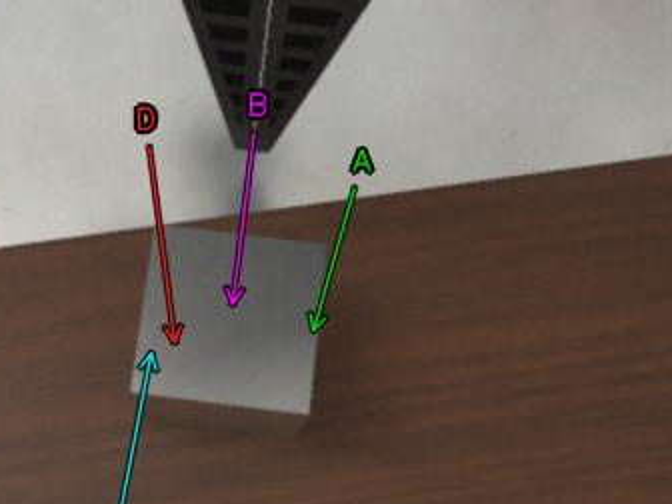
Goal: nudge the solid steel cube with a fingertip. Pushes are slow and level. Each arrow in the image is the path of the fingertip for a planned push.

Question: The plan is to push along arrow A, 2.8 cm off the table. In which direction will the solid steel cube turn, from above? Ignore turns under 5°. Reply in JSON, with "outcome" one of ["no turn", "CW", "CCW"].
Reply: {"outcome": "CW"}
